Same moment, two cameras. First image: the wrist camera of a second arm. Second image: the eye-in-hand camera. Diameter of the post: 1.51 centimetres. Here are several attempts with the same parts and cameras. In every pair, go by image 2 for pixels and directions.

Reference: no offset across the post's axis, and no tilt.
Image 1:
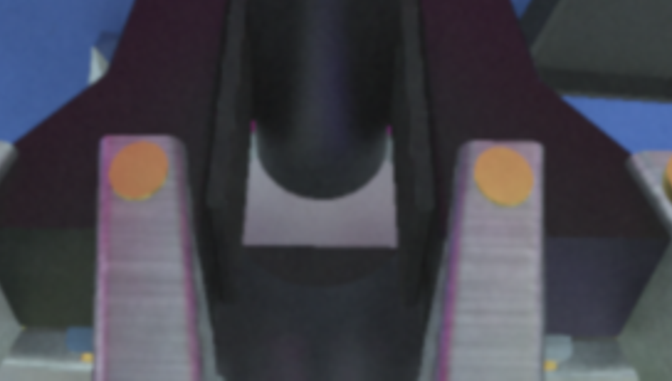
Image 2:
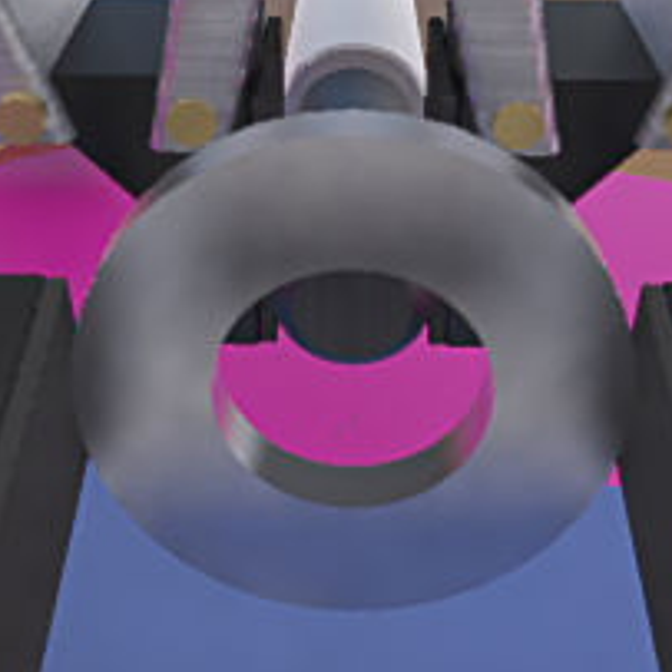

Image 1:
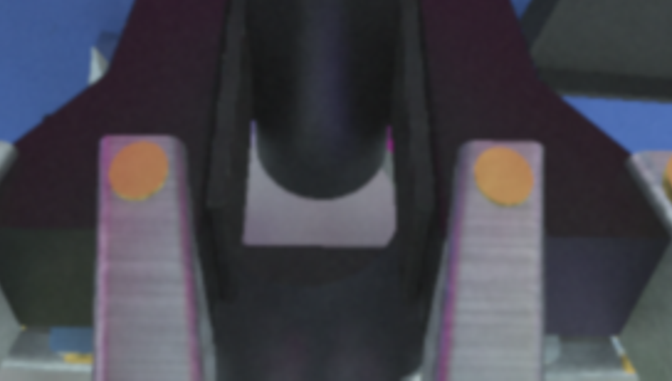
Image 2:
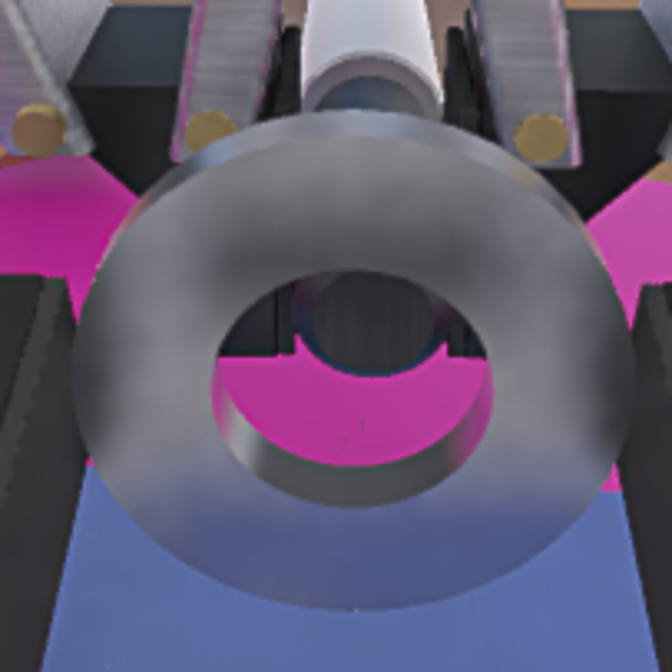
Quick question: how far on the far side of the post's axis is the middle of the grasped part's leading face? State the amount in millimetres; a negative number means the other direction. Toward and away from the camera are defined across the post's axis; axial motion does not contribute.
-0.7
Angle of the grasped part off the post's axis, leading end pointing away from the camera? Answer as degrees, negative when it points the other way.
0
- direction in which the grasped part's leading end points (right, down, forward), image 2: [0.02, -0.34, 0.94]
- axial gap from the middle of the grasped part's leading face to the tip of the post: 6.3 mm

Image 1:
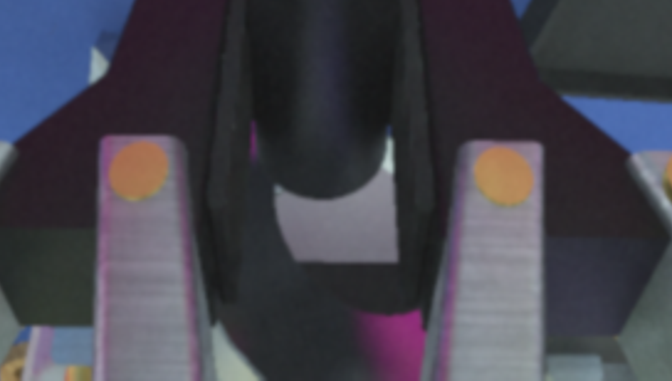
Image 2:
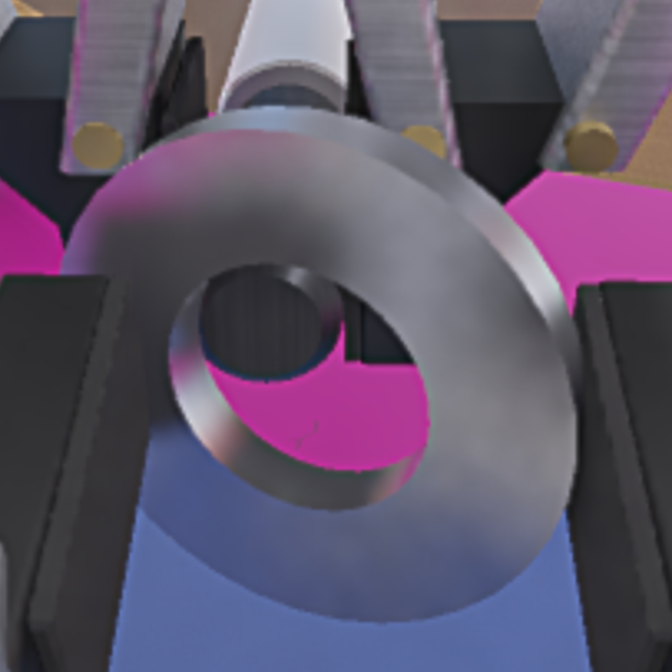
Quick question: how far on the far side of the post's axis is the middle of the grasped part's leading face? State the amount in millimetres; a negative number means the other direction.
-3.0
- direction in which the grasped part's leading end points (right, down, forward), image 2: [0.36, -0.31, 0.88]
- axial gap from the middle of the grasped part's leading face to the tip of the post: 7.9 mm

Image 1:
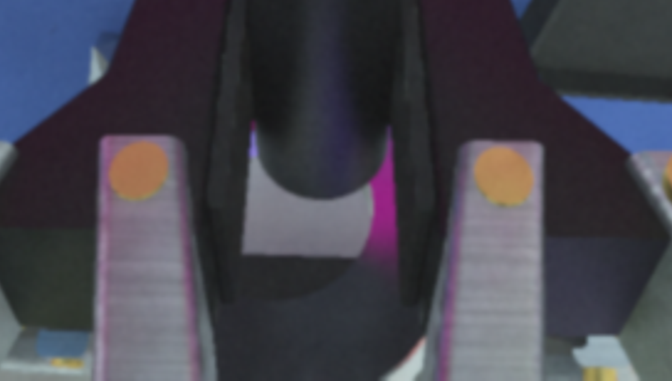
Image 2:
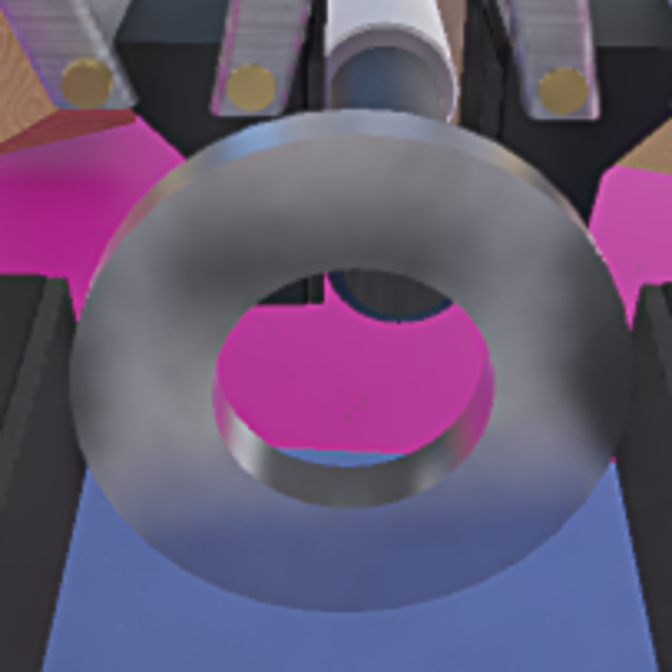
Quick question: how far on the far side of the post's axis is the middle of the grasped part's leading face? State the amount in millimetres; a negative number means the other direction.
+0.9
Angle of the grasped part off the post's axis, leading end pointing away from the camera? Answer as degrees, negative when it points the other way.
0
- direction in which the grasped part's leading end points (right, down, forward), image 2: [-0.04, -0.34, 0.94]
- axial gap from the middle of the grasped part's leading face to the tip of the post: 12.8 mm
